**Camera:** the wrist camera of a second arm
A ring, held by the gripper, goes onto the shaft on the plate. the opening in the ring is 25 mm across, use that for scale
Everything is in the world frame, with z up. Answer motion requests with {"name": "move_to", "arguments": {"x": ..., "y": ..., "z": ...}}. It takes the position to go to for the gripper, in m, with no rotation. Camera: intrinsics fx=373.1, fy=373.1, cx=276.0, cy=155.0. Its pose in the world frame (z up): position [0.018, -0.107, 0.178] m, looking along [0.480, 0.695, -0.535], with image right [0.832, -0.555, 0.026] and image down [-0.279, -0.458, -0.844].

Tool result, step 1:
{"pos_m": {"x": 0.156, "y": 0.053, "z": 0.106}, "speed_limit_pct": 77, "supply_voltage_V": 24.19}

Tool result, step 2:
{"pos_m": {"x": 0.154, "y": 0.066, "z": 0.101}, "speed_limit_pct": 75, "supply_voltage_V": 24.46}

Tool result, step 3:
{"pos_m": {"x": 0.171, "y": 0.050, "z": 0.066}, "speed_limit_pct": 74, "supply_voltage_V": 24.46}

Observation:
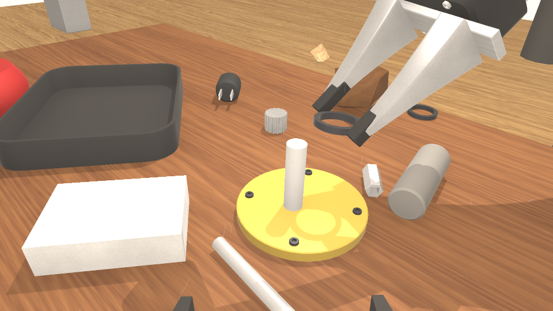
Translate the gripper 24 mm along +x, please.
{"name": "move_to", "arguments": {"x": 0.195, "y": 0.050, "z": 0.066}}
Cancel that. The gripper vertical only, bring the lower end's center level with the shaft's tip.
{"name": "move_to", "arguments": {"x": 0.171, "y": 0.050, "z": 0.059}}
